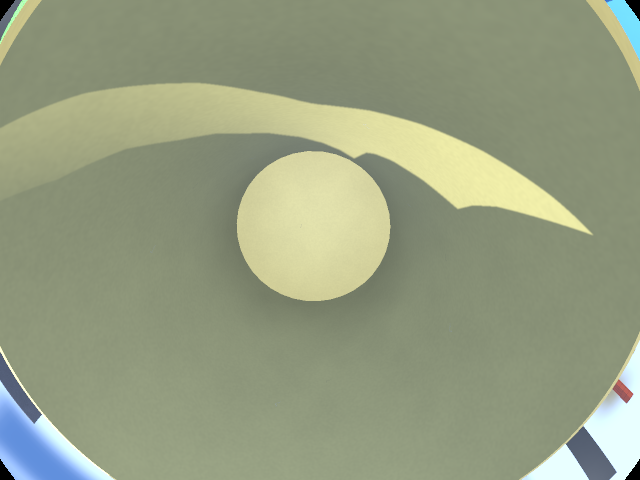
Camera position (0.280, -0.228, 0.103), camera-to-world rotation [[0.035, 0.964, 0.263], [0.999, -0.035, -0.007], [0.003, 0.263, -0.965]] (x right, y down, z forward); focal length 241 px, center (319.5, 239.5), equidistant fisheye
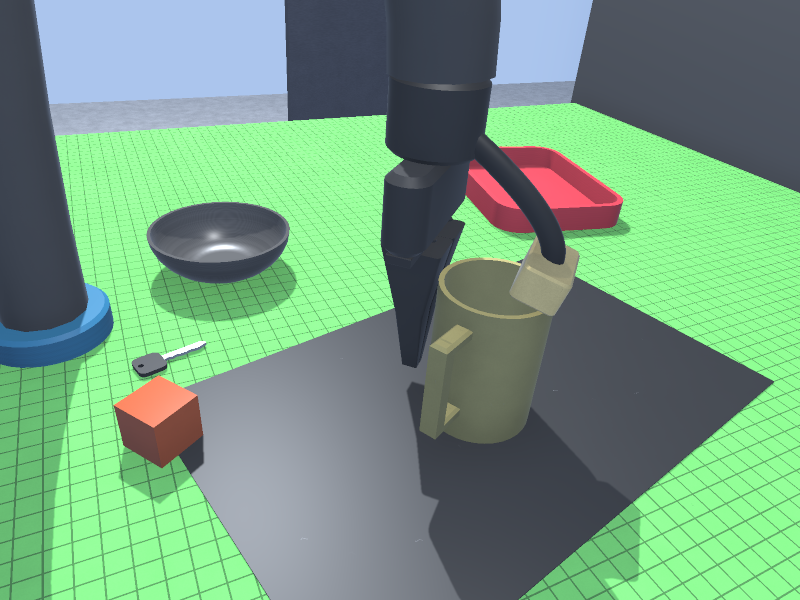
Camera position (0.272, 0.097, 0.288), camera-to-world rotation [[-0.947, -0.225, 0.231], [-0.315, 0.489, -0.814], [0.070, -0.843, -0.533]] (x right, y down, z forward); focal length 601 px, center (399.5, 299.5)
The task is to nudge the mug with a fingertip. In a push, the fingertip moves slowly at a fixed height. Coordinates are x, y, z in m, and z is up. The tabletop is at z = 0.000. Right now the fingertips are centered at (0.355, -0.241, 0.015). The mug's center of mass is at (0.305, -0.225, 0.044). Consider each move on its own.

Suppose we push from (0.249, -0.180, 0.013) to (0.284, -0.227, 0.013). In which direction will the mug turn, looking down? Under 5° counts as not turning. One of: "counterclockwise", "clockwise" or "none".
counterclockwise

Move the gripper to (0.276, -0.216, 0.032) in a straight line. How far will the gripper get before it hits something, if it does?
About 0.001 m

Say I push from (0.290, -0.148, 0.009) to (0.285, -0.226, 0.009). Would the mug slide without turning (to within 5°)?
No.

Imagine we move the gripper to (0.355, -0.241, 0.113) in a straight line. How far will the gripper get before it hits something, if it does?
All the way

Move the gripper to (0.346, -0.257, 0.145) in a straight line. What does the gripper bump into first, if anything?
Nothing

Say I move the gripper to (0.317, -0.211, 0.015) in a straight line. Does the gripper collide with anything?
Yes
